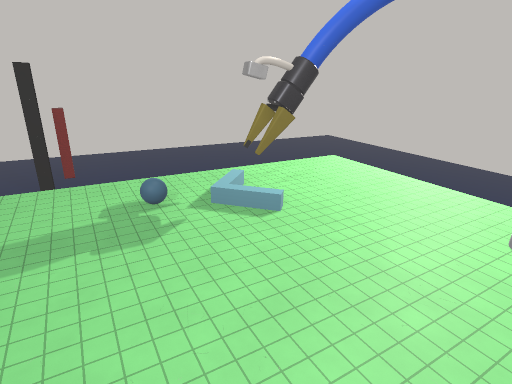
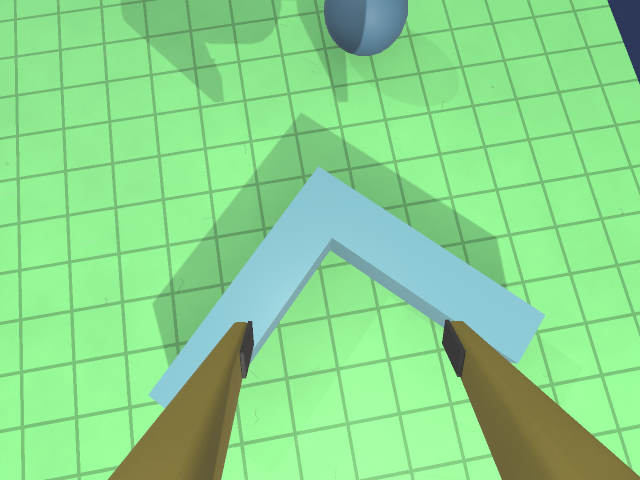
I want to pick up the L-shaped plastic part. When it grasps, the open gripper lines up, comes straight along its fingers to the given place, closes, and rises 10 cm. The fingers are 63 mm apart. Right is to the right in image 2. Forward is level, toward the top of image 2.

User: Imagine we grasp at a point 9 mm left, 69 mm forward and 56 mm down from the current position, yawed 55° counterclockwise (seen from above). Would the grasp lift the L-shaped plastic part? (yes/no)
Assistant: no
